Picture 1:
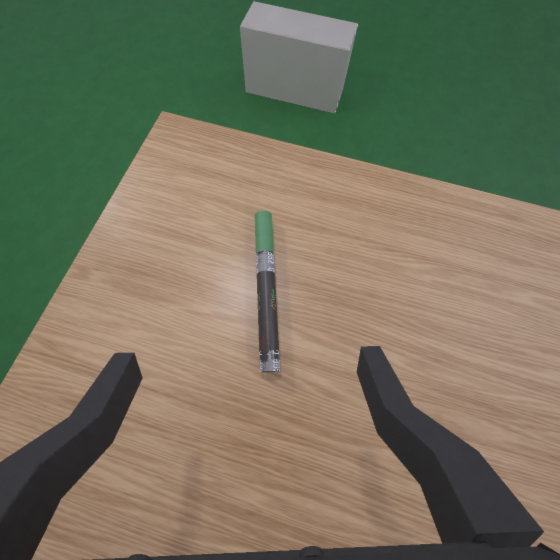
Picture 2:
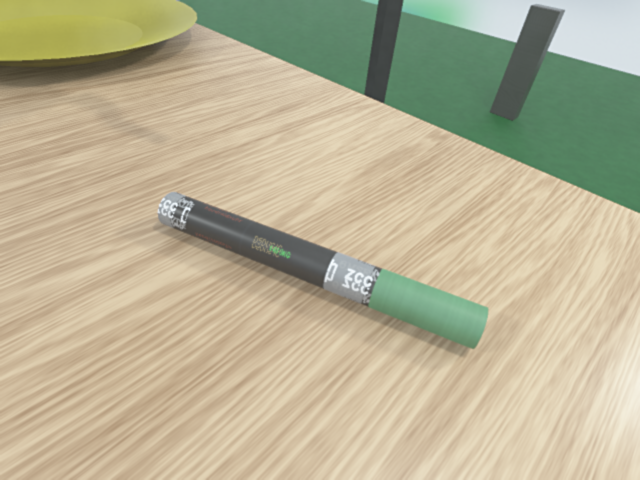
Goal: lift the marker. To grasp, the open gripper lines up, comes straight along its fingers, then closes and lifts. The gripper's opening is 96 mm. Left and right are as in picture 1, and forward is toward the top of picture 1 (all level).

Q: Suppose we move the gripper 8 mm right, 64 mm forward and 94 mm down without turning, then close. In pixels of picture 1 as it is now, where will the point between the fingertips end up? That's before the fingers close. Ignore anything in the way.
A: (270, 290)

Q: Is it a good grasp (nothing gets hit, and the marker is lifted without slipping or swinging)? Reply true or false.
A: false

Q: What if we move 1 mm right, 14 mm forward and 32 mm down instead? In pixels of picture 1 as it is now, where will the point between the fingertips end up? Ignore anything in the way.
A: (257, 341)

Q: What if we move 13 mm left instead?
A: (219, 362)

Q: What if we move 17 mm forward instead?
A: (251, 324)

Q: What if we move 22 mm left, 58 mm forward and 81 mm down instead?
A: (231, 292)

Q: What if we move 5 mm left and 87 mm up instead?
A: (178, 318)

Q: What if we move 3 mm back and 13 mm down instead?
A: (251, 371)
